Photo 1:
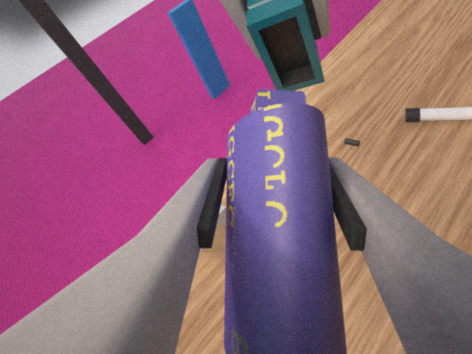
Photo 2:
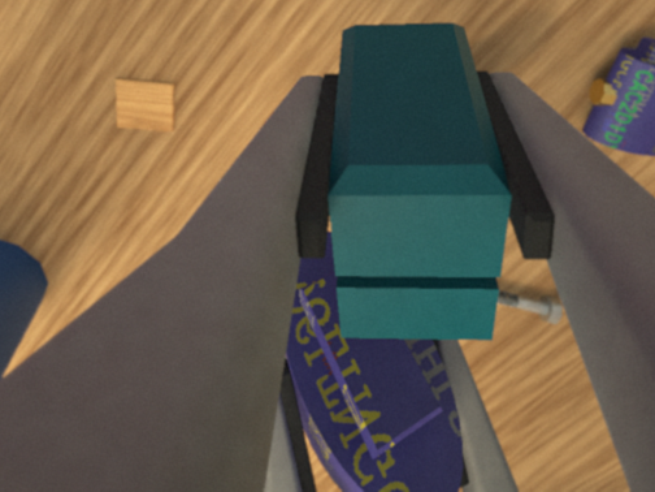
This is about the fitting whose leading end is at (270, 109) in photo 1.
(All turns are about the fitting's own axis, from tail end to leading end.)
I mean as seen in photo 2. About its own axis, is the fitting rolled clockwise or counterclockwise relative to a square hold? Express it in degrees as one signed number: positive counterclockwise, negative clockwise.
10.4
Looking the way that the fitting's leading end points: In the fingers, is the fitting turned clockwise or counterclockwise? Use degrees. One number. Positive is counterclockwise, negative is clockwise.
-10.4
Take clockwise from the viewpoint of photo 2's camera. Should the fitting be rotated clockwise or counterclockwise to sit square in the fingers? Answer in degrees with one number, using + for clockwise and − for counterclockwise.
10.4
